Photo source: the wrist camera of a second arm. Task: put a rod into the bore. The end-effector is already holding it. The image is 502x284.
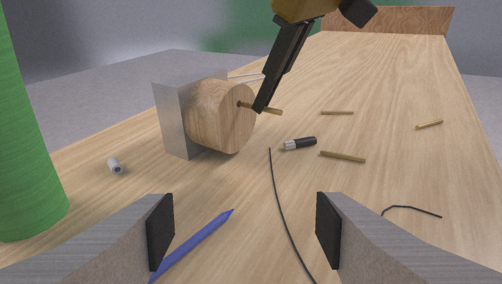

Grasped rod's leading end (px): [240, 103]
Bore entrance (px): [238, 103]
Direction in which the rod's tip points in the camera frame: [-0.83, -0.25, 0.49]
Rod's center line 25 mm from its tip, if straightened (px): [257, 107]
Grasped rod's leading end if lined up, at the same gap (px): [239, 103]
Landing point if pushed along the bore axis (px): [240, 103]
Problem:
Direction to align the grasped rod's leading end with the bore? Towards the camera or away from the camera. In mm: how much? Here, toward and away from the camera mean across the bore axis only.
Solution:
Can't tell exactly from this view: probably between 10 mm towards and 0 mm. I'd look again from closer, or from another side.
